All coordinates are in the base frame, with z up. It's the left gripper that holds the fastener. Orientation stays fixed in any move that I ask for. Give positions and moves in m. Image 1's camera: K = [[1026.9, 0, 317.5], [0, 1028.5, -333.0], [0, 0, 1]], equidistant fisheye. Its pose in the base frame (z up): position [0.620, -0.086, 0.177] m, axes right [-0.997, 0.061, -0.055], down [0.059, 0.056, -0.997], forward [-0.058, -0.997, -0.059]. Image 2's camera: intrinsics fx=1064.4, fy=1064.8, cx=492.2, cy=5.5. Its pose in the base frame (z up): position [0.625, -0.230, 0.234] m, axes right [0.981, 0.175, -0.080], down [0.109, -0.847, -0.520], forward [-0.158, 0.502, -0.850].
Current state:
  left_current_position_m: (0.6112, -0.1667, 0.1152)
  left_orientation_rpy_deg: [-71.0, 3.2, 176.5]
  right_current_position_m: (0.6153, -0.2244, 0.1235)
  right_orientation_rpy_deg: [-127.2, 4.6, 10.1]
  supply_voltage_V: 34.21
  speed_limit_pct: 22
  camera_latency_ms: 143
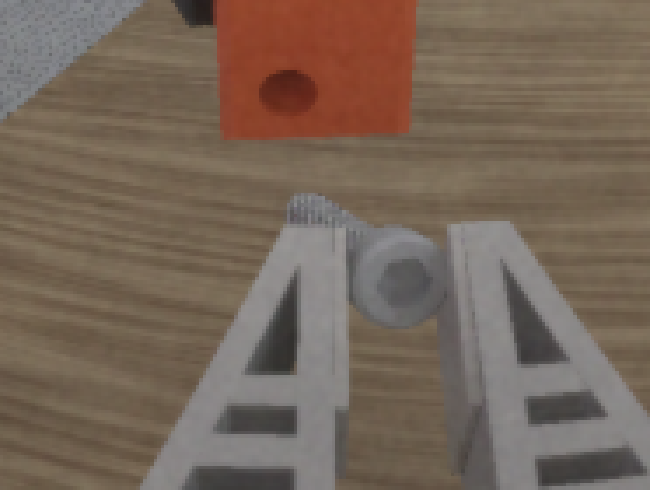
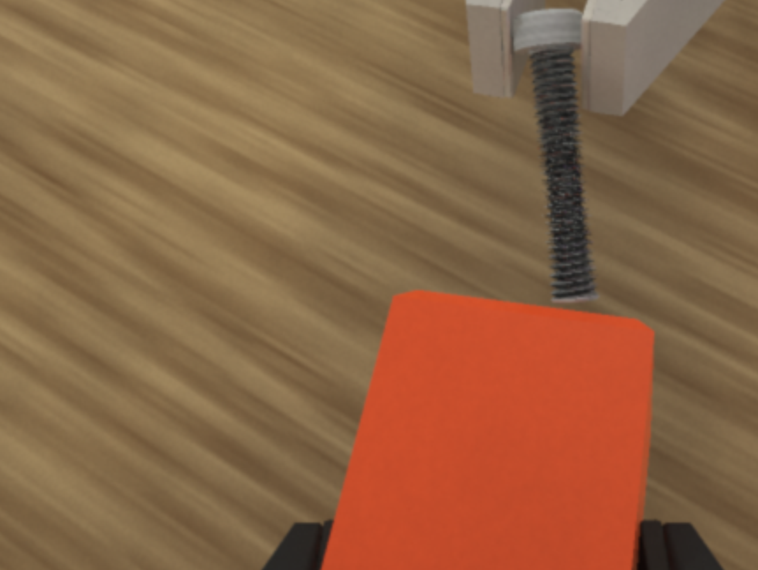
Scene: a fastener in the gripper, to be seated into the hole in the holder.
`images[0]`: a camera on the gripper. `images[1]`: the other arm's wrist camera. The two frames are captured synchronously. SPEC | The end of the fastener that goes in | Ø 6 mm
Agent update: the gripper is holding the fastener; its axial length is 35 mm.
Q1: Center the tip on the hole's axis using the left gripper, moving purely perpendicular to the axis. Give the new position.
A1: (0.6124, -0.1652, 0.1245)
